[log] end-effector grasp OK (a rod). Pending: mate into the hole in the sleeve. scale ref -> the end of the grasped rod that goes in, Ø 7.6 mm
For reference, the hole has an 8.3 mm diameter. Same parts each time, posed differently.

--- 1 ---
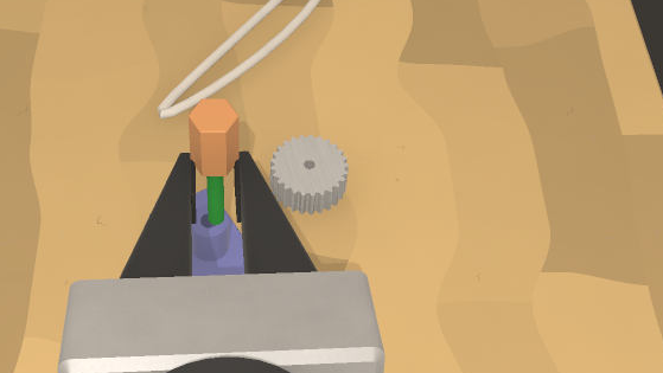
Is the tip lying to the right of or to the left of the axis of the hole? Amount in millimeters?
right, 3.3 mm
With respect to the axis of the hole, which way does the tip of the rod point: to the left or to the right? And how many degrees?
right, 0.3°
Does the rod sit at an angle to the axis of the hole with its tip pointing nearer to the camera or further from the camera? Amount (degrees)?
further, 0.6°
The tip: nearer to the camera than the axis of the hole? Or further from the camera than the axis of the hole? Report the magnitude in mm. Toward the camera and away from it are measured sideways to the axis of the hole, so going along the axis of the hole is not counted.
further, 1.1 mm
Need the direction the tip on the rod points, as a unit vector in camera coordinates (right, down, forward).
[-0.04, 0.65, 0.76]

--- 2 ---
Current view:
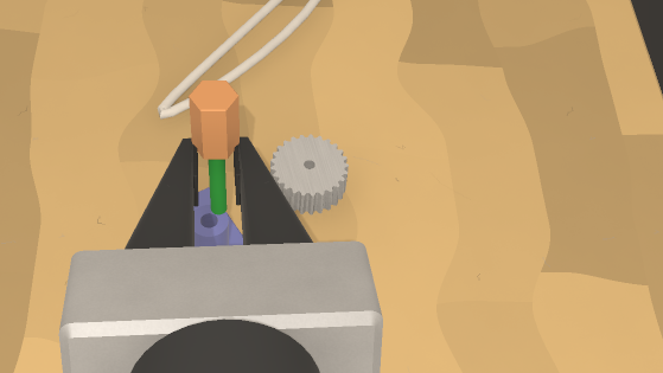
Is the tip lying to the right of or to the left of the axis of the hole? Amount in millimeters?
right, 4.7 mm
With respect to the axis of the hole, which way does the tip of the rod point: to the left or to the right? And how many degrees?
right, 1.1°
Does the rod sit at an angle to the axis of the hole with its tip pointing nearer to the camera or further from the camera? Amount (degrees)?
nearer, 3.7°
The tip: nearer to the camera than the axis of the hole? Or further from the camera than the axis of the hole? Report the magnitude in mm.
further, 6.3 mm
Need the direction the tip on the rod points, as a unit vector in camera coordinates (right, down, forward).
[-0.02, 0.70, 0.71]

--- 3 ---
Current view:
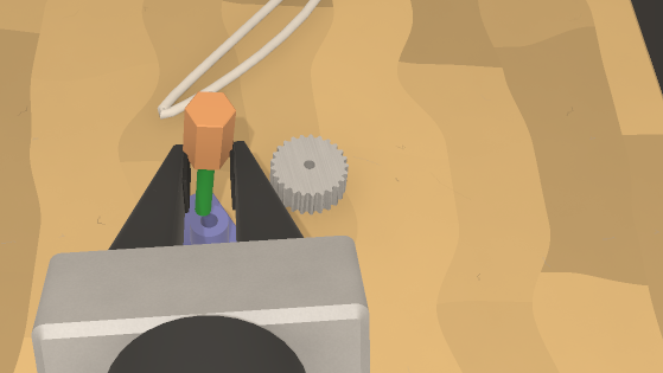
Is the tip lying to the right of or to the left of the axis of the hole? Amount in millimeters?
left, 2.7 mm
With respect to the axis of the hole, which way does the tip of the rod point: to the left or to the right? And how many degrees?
left, 3.4°
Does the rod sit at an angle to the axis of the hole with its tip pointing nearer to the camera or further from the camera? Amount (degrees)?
further, 2.8°
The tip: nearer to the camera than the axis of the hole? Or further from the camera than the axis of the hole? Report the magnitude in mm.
further, 0.8 mm
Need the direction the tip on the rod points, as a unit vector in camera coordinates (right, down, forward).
[-0.11, 0.62, 0.78]

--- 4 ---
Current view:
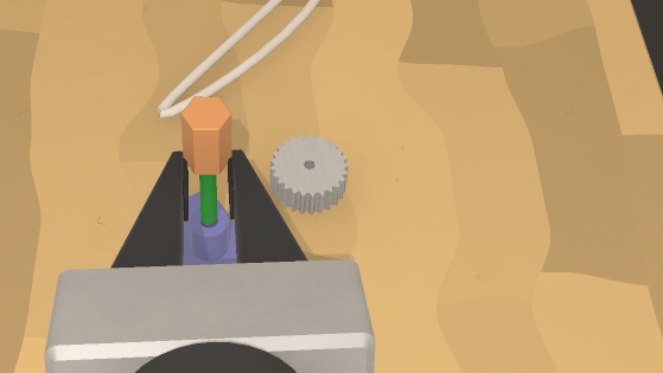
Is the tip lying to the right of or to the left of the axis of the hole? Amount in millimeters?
0.0 mm
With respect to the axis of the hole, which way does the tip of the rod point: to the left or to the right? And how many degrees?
0.0°
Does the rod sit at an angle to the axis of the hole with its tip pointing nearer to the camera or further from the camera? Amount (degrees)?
0.0°
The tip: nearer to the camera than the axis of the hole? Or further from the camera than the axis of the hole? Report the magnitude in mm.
0.0 mm
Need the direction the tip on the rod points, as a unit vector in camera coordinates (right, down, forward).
[-0.05, 0.65, 0.75]

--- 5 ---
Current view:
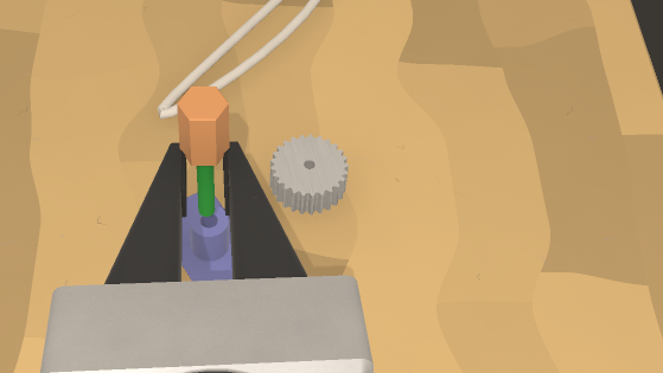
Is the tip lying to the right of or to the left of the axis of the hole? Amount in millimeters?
left, 1.0 mm
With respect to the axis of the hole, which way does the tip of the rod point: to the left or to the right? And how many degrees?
right, 0.2°
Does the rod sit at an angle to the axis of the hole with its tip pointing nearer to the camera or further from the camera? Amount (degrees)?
further, 0.4°
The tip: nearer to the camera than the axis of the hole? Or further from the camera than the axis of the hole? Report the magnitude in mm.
nearer, 1.7 mm
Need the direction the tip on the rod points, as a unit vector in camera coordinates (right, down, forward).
[-0.04, 0.65, 0.76]

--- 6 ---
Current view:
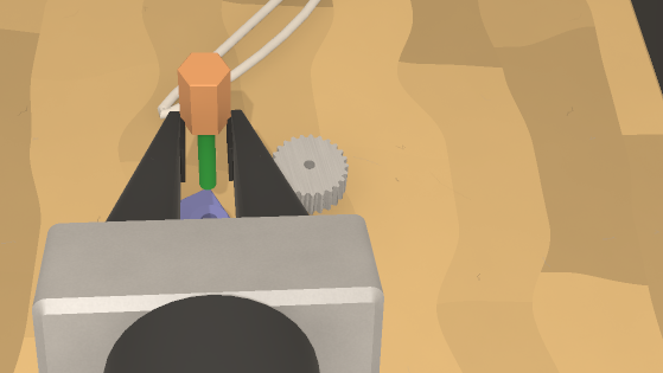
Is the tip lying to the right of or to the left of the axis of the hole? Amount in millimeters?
left, 0.1 mm
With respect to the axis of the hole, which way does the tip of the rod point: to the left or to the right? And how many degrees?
right, 0.3°
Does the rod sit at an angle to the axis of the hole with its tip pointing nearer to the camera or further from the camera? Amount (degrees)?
0.0°
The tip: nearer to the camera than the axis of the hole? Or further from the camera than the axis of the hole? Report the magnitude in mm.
0.0 mm
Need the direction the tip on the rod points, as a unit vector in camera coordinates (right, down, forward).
[-0.04, 0.65, 0.75]
